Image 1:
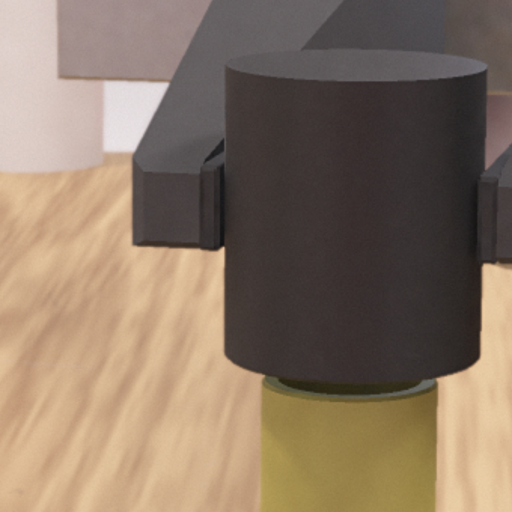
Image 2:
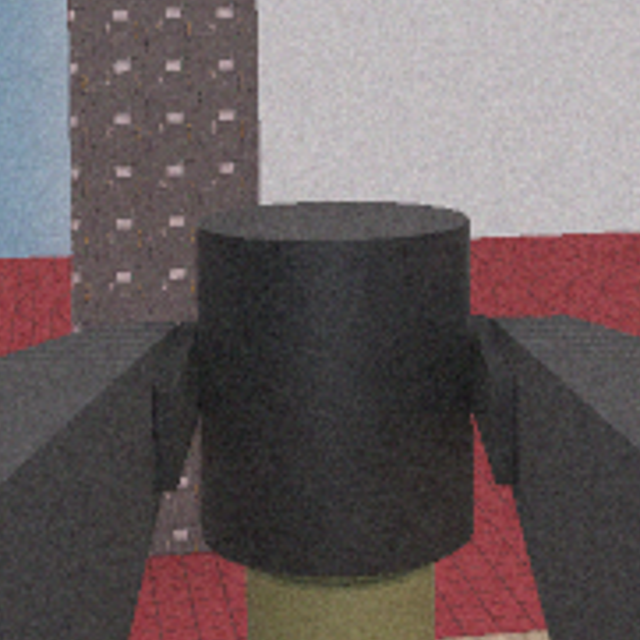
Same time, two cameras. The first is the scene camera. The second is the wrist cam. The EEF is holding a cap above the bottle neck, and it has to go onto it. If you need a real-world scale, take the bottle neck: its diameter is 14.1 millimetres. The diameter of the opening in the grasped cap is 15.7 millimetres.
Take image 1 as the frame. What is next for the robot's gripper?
It's lined up and straight, so slide it straight on.
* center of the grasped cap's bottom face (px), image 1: (352, 356)
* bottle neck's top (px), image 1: (349, 378)
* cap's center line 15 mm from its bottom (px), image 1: (354, 169)
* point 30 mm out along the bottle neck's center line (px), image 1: (354, 1)
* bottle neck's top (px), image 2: (340, 553)
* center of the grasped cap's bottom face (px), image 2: (337, 530)
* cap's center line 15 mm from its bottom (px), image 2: (334, 329)
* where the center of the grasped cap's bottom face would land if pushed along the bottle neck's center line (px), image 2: (338, 554)
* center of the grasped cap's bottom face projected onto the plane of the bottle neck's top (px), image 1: (351, 378)
